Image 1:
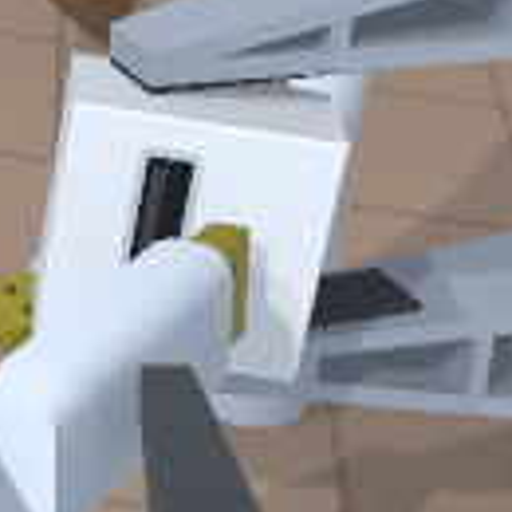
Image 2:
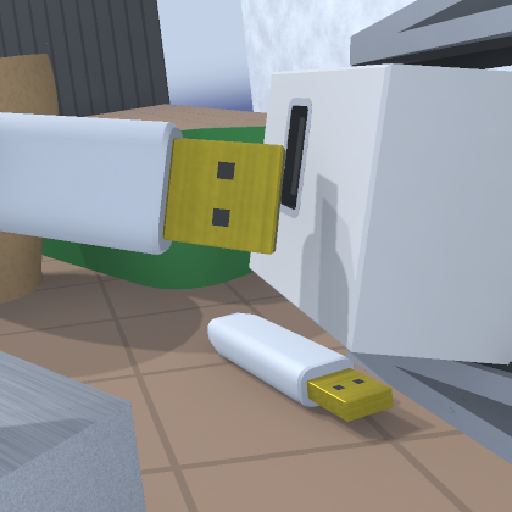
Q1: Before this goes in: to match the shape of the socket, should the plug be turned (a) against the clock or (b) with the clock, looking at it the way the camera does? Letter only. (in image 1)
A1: b
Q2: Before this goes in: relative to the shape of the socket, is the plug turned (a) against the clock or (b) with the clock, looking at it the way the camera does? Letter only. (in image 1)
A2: a
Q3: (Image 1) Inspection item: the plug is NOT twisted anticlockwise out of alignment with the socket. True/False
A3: False
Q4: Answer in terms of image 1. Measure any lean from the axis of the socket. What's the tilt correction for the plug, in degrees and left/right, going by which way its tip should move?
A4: 24° left
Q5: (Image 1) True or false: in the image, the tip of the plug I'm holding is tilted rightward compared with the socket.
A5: True
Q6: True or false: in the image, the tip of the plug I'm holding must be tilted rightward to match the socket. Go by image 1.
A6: False
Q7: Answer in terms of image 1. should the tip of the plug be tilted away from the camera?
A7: no
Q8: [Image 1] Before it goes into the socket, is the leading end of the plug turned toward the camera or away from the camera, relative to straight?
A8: away
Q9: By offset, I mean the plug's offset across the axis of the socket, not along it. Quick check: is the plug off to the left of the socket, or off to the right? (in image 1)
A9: It's off to the right.
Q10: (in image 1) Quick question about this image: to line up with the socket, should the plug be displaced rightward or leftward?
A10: It should be displaced leftward.
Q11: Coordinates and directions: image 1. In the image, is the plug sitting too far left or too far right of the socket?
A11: Right
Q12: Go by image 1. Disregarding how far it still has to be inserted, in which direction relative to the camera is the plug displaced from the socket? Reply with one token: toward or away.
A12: away
